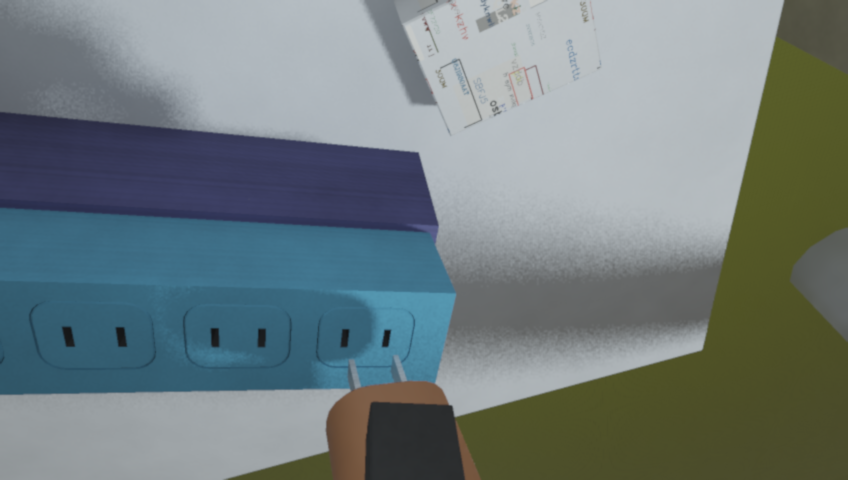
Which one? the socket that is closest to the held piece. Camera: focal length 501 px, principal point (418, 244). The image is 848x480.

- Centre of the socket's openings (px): (365, 338)
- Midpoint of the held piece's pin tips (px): (372, 364)
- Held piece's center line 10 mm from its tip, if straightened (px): (376, 390)
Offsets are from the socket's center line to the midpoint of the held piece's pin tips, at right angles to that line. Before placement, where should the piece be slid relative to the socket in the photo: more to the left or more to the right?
It should be slid more to the left.
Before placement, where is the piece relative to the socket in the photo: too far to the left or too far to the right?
It's too far to the right.
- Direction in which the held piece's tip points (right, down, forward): [-0.28, -0.52, 0.81]
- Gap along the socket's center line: 11 mm
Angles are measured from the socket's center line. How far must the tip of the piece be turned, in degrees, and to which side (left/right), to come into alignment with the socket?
5 degrees, right
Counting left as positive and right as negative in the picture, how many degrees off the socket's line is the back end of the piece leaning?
-5°
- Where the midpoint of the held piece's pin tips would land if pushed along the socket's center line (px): (368, 338)
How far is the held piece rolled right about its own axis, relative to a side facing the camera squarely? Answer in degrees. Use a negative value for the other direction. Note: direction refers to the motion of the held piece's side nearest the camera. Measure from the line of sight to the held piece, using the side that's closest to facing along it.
16
